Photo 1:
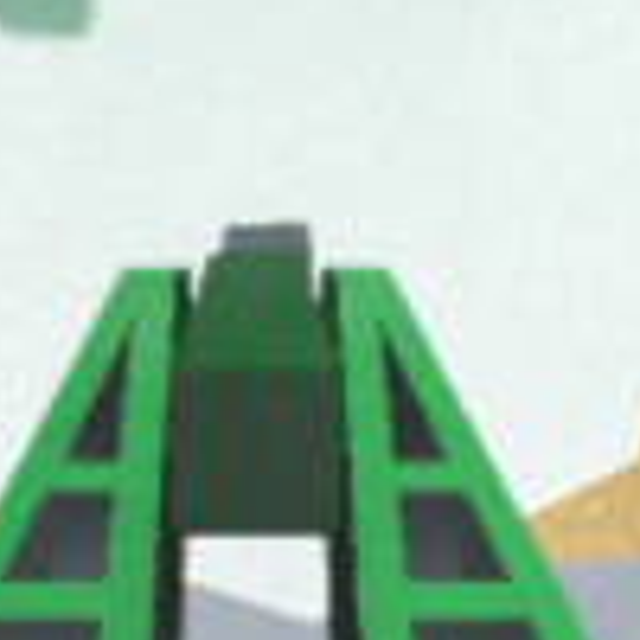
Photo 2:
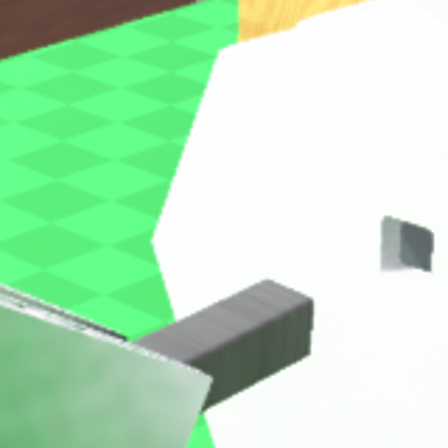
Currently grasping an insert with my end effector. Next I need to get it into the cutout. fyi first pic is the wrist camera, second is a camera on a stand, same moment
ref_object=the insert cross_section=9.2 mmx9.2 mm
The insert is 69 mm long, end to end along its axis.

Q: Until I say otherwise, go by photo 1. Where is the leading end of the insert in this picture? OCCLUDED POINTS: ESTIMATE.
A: (256, 303)
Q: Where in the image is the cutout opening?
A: (268, 269)
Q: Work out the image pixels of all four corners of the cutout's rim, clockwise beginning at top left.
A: (218, 226), (311, 219), (317, 312), (224, 318)
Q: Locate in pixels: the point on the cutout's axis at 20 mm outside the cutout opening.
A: (268, 291)
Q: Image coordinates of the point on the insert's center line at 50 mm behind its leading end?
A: (255, 397)
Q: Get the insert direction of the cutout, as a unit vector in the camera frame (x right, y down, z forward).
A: [0.00, 0.00, 1.00]
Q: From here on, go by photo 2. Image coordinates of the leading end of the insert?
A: (289, 316)
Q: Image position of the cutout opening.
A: (406, 252)
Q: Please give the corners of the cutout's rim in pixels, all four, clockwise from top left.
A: (381, 213), (434, 229), (430, 291), (378, 273)
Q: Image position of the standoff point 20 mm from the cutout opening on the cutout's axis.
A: (320, 295)
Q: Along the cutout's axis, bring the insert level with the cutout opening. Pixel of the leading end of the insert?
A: (412, 254)
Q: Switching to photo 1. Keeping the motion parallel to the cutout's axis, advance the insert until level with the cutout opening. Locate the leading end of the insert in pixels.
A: (257, 269)
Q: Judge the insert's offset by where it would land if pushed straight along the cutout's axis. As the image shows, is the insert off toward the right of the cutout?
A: No
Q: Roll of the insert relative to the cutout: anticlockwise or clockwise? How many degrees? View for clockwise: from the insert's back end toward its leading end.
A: clockwise, 4 deg
